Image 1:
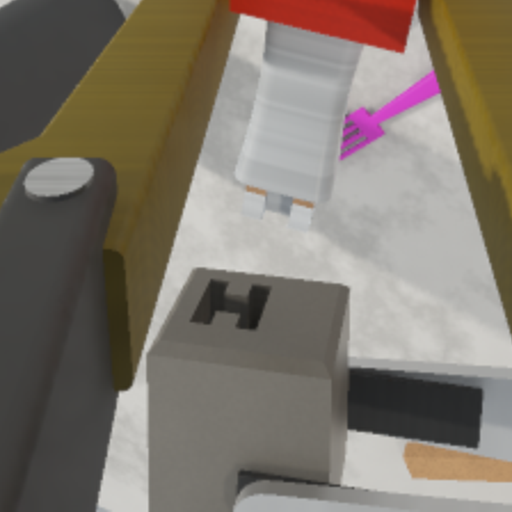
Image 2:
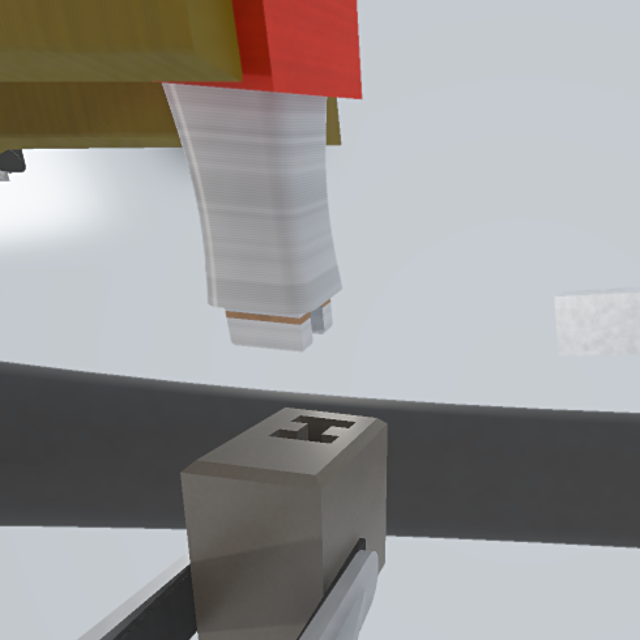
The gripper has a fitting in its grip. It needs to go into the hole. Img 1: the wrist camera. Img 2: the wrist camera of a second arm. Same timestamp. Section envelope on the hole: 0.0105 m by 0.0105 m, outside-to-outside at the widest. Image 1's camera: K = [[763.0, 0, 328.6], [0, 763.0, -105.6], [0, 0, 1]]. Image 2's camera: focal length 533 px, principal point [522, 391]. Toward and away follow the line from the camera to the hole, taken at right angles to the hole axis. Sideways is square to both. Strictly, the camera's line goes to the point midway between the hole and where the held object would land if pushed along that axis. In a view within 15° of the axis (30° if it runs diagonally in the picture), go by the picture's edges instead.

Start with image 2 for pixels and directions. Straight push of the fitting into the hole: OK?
Not yet. Tilt the fitting's back end 5° right and 10° to the far side, pivoting on its tip. Move the fitting 3.8 mm right and 6.7 mm to the far side. Then guide it straight in.

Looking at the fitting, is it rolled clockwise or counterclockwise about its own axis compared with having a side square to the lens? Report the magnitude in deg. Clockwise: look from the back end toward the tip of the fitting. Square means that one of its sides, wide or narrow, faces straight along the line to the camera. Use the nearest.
Clockwise, 29°

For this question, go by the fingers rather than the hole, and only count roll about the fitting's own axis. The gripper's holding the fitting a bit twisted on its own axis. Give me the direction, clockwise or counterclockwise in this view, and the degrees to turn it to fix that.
Counterclockwise, 7°

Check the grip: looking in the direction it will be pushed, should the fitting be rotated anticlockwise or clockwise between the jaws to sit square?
It should be rotated anticlockwise between the jaws.
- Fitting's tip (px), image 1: [280, 206]
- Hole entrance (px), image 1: [232, 303]
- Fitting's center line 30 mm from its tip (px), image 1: [319, 23]
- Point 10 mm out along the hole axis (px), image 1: [232, 245]
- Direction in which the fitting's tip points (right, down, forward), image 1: [-0.20, 0.97, 0.16]
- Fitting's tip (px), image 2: [285, 335]
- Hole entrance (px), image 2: [314, 428]
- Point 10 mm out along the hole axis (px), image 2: [313, 372]
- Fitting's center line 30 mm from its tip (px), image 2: [253, 106]
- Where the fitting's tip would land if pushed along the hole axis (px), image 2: [289, 445]
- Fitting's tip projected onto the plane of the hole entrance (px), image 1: [279, 310]

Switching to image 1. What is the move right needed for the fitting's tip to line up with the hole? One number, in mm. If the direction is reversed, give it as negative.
-7.4

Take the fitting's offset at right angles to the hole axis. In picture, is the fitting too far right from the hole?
Yes
